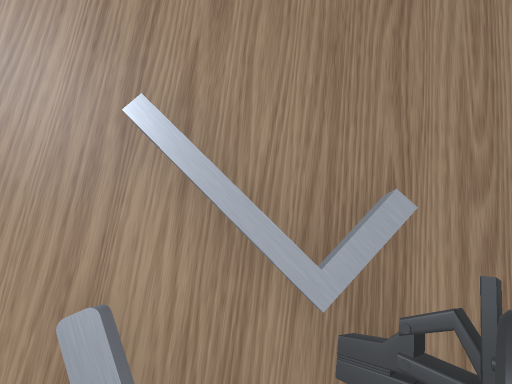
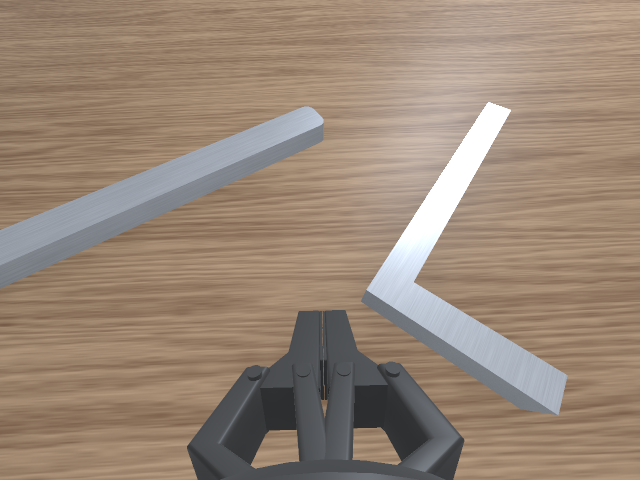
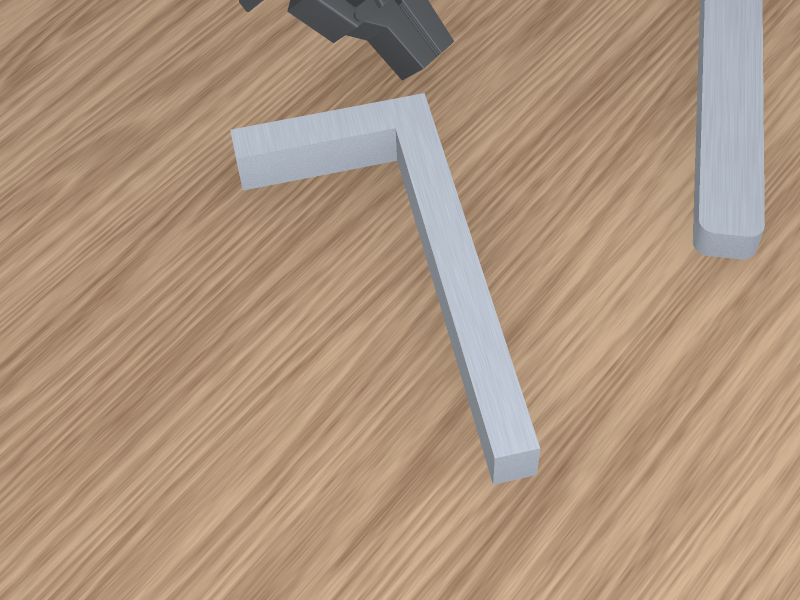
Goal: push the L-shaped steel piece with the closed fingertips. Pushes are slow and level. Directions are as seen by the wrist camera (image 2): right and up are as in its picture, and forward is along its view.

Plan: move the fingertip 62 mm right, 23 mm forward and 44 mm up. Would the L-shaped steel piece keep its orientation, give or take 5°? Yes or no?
Yes

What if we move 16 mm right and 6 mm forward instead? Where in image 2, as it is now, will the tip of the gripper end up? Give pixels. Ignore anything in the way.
[356, 324]
